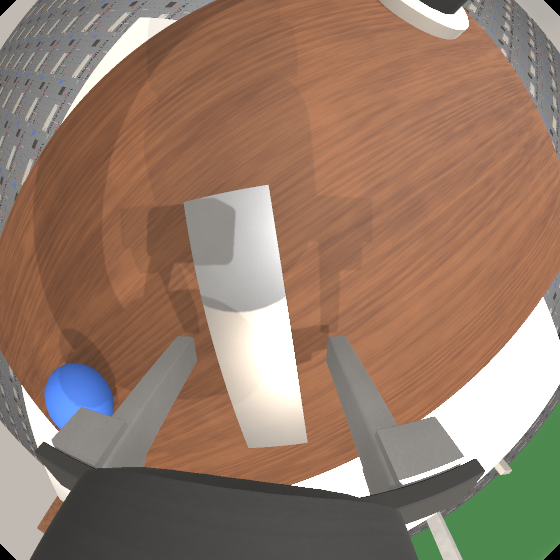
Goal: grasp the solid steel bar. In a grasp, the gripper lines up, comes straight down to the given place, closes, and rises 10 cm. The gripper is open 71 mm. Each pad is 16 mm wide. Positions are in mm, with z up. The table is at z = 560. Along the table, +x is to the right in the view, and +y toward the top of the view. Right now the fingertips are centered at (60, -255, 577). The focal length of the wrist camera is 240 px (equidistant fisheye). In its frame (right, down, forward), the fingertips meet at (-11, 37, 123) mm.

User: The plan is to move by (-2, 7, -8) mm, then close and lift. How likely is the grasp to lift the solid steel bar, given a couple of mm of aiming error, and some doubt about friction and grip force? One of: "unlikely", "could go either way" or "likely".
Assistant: could go either way
